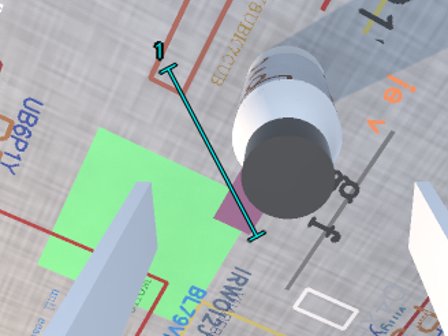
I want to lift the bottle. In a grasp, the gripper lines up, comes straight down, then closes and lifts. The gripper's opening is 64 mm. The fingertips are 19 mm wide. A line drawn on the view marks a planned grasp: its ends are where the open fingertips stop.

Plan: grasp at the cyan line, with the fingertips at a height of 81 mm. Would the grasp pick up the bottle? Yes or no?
No
